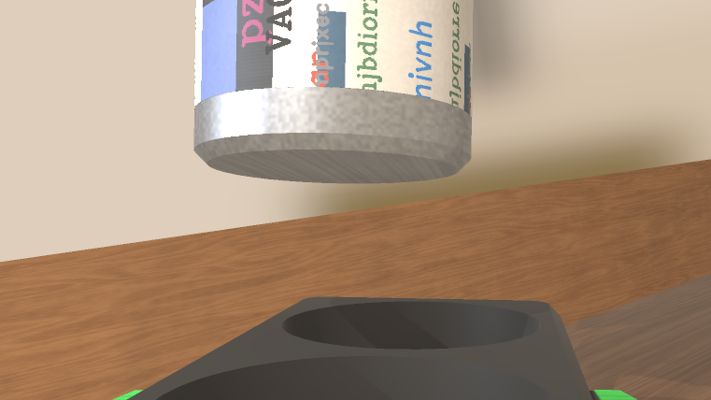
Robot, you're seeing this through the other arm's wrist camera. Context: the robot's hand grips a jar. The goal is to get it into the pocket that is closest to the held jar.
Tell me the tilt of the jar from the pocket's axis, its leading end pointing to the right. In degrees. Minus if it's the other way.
-1

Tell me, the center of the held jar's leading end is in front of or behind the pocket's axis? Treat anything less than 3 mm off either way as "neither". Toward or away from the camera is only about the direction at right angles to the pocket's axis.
in front

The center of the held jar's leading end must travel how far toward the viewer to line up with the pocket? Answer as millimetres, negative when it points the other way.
-8.0

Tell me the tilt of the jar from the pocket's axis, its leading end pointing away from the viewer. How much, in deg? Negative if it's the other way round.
-7

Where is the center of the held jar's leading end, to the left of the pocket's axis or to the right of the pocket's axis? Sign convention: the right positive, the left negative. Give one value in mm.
-13.2

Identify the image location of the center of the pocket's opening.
[412, 321]

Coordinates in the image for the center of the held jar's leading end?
[335, 169]

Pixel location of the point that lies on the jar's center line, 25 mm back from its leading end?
[337, 20]

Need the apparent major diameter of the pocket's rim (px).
258 px

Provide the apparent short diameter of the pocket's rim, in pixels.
48 px

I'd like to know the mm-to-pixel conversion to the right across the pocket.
5.5

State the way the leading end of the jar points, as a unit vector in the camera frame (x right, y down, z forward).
[-0.01, 1.00, -0.03]

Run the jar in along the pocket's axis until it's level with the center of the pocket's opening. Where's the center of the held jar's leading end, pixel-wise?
[336, 330]

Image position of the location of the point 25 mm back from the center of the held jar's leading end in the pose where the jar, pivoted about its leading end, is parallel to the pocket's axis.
[334, 15]

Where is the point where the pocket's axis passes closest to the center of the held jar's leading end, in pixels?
[412, 170]
